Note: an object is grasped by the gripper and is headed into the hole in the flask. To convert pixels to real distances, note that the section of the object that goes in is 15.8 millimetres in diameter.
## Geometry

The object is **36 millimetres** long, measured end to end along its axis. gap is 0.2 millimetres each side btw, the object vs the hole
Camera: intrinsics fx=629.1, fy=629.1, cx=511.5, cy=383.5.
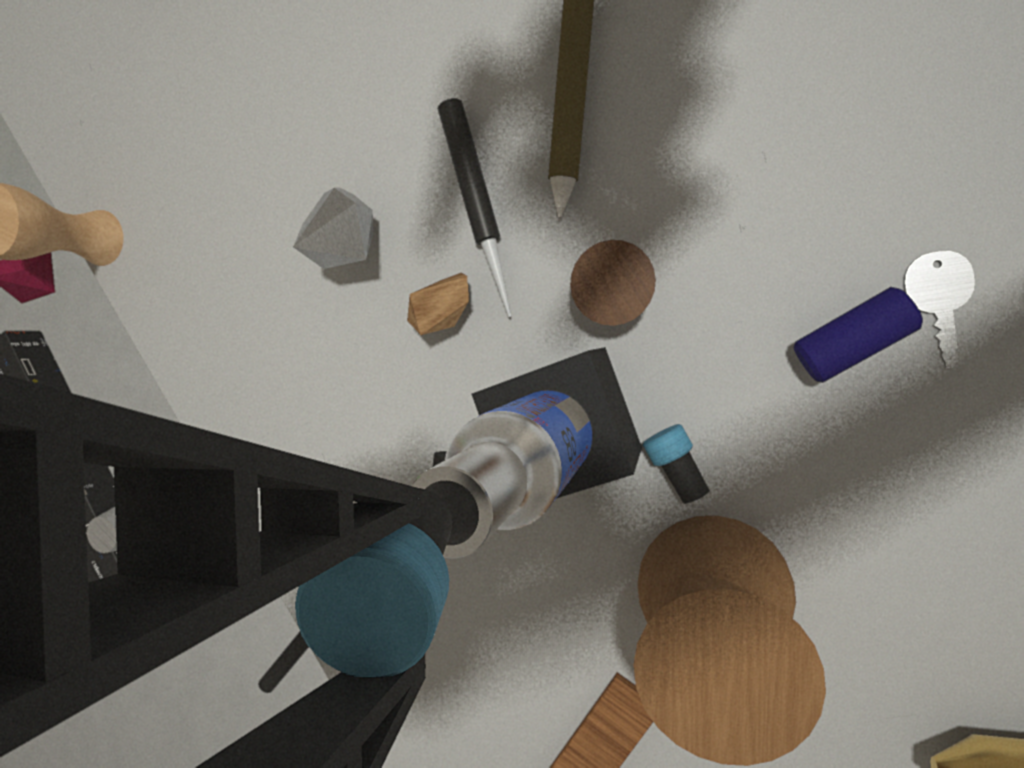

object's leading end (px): (417, 521)
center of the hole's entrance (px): (447, 513)
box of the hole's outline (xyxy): [416, 480, 479, 545]
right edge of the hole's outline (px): (479, 515)
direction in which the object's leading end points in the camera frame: [0.08, -0.19, 0.98]
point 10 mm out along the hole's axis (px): (431, 525)
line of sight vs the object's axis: 26.7°
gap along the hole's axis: 22.8 mm
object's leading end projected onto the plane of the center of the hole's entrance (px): (454, 494)
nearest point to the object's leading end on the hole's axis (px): (408, 543)
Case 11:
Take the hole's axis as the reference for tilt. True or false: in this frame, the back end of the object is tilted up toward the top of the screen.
False
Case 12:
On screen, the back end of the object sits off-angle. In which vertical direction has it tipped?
Down
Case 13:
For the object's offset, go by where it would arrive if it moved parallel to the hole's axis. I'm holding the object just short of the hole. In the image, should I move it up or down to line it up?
down
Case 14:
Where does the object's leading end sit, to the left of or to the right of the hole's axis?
right
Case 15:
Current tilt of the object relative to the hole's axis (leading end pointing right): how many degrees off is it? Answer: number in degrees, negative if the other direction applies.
-10.1
